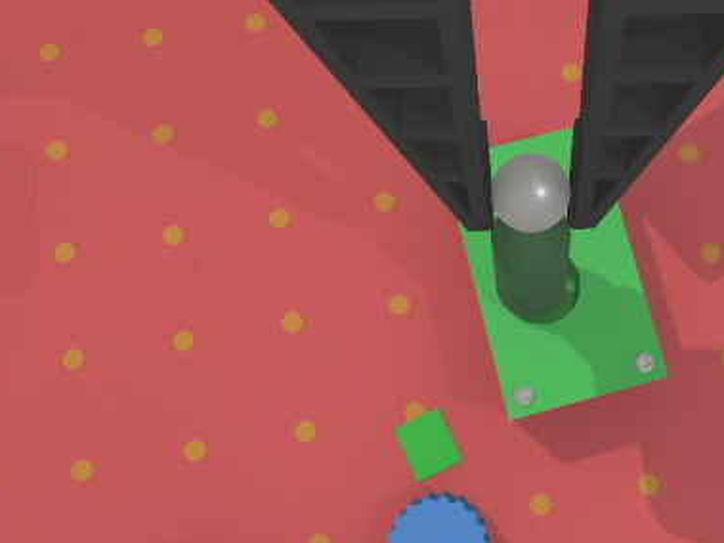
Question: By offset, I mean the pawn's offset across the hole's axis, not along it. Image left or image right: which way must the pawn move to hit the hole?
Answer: Image right
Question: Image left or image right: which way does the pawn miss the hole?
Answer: Image left
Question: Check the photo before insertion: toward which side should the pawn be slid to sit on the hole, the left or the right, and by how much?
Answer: The right, 2.8 mm
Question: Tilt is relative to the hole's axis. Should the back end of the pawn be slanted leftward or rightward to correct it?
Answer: It should be slanted rightward.
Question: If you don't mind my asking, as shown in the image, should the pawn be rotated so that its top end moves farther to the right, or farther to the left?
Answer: Its top end should move 2° farther to the right.
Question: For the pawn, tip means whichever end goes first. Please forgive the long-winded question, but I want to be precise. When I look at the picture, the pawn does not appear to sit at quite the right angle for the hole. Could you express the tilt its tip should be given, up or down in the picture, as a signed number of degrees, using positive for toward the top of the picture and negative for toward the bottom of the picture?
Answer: +14°
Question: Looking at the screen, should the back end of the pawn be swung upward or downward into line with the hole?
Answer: downward
